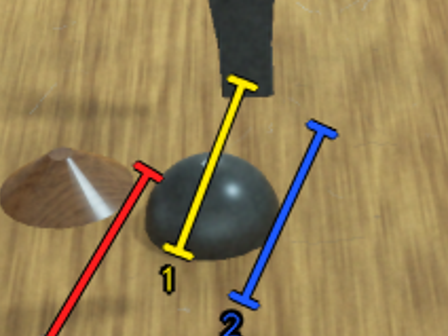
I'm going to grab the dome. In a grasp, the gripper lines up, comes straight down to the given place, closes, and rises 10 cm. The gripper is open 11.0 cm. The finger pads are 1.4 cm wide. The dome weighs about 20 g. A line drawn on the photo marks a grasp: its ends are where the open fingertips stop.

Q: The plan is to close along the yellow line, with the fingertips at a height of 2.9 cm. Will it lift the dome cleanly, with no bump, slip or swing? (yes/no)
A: no
